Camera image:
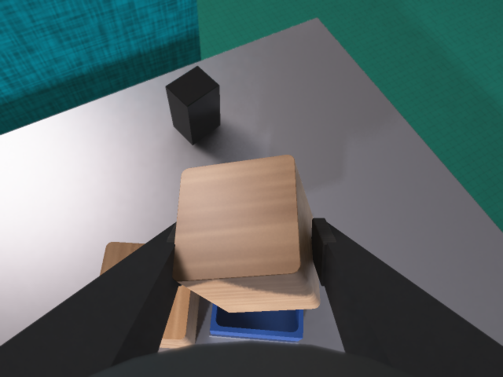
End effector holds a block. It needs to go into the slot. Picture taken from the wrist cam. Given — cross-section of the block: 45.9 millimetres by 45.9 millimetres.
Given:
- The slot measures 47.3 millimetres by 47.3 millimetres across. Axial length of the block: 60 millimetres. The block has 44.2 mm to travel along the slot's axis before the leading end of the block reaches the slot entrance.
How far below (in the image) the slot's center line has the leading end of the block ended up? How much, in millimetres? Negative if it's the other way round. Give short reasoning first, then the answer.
Bottom at (270, 263), slot at (259, 287)
Gap along the axis ≈ 44.2 mm
Pushed straight in, it lands at (262, 282)
Its miss has a component of 4.4 px up in the image
Scale that way ≈ 1.7 px/mm
Offset = 4.4 / 1.7 = 2.6 mm
Answer: -2.6
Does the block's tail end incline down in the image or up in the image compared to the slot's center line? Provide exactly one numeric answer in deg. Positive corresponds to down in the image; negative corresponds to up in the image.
-2
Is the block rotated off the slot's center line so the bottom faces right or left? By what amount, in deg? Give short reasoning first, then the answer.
Bottom at (270, 263)
50 mm back along its center line: (242, 225)
If it were straight, that would be at (283, 227)
The difference has a component of 40.6 px left
At about 2.6 px/mm, that's 40.6 / 2.6 = 15.6 mm
Its tail end leans asin(15.6 / 50) = 18° that way, so its bottom points right
Answer: right, 18°
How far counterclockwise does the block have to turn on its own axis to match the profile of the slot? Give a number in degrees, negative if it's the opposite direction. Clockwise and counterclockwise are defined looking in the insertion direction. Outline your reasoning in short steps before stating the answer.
Across its bottom, its midline runs from (226, 266) to (317, 259)
Matched to the slot, that would run from (226, 263) to (317, 262)
So it's rolled about 4° counterclockwise
Answer: -4
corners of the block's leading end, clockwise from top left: (227, 224), (313, 215), (320, 308), (224, 313)
